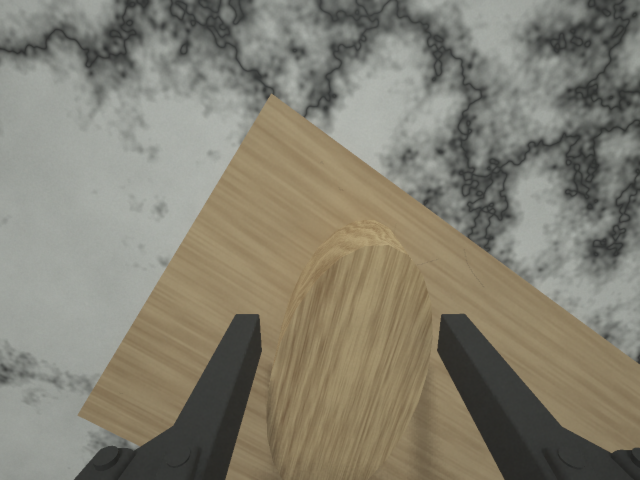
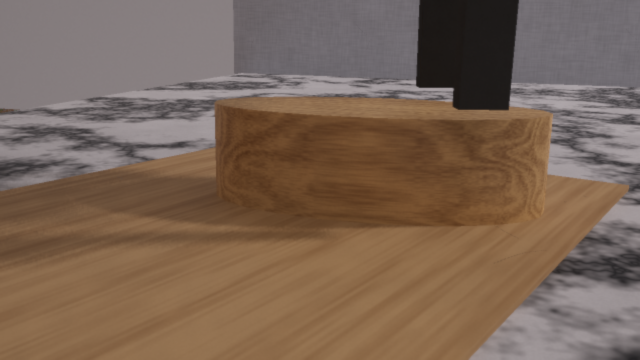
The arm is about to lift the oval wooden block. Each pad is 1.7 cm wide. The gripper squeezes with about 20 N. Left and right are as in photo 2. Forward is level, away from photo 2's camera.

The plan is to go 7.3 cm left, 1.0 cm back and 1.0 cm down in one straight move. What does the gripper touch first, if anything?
The oval wooden block
